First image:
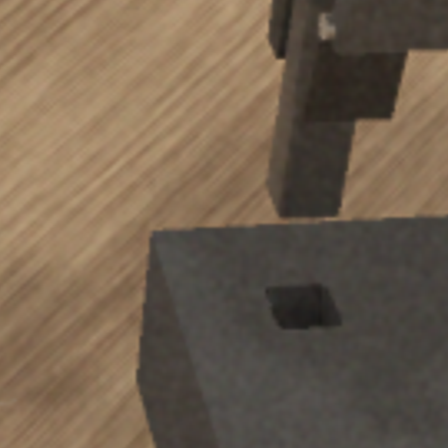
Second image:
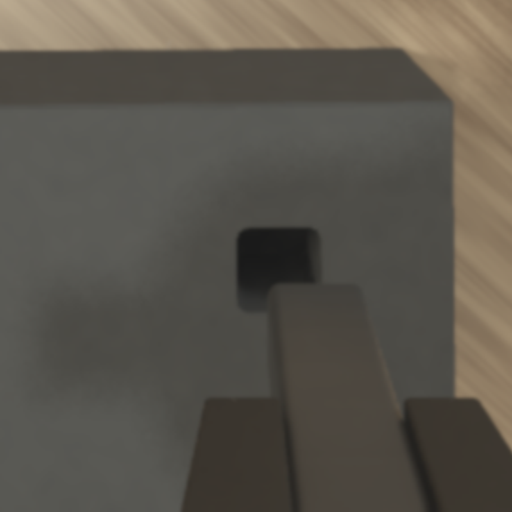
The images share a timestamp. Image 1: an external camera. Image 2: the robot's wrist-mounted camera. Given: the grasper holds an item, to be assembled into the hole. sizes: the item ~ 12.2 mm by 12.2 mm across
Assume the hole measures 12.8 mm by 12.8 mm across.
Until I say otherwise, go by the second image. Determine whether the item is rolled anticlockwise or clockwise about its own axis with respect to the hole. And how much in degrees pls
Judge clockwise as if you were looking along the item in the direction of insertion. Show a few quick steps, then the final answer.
Across its leading end, its midline runs from (273, 328) to (356, 328)
Matched to the hole, that would run from (273, 328) to (356, 328)
So it's rolled about 0°
=> 0°
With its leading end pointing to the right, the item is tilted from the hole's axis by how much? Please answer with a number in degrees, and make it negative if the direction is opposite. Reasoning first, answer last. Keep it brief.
Leading end at (315, 328)
30 mm back along its center line: (342, 469)
If it were straight, that would be at (346, 466)
The difference has a component of 4.7 px to the left
At about 10.04 px/mm, that's 4.7 / 10.04 = 0.5 mm
Its rear end leans asin(0.5 / 30) = 1° that way, so its leading end points to the right
=> 1
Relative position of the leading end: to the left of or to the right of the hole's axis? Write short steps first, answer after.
Leading end at (315, 328), hole at (278, 270)
Gap along the axis ≈ 24.7 mm
Pushed straight in, it lands at (298, 254)
Its miss has a component of 22.3 px to the right
Scale that way ≈ 6.6 px/mm
Offset = 22.3 / 6.6 = 3.4 mm
=> Right
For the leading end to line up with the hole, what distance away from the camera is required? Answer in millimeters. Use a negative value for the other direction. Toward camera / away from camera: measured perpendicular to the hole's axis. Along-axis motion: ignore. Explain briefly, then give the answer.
The second image: leading end at (315, 328), hole at (278, 270)
The first image: leading end at (301, 201), hole at (303, 306)
Let g be the gap along the axis, d the offset away from the second image's camera, and s the offset to the right in the second image
s ≈ 3.4 mm
In the second image it looks 7.5 mm out along the axis: 0.38 g + 0.93 d - 0.02 s = 7.5
In the first image it looks 20.1 mm out along the axis: 0.76 g + 0.33 d + 0.55 s = 20.1
Solving: g = 24.9 mm, d = -2.0 mm
=> 2.0
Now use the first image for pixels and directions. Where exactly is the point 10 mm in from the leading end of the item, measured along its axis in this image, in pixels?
(308, 161)
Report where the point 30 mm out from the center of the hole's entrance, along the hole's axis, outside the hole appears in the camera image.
(321, 189)
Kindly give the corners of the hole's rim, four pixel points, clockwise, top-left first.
(263, 287), (327, 283), (344, 326), (279, 329)
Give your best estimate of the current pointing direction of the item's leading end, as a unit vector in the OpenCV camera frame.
[0.02, 0.81, 0.59]
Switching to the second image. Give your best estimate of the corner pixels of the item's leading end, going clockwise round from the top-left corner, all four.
(273, 287), (356, 287), (356, 370), (273, 370)
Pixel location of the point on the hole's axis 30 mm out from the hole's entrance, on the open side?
(295, 368)
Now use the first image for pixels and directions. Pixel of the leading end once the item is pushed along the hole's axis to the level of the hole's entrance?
(287, 297)
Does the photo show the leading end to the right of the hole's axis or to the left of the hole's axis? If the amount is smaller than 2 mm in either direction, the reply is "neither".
Left
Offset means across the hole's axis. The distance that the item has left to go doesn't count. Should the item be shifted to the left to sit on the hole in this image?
No
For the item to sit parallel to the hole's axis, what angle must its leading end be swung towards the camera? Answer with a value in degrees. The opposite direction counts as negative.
1
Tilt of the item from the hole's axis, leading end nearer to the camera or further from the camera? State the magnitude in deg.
1° further
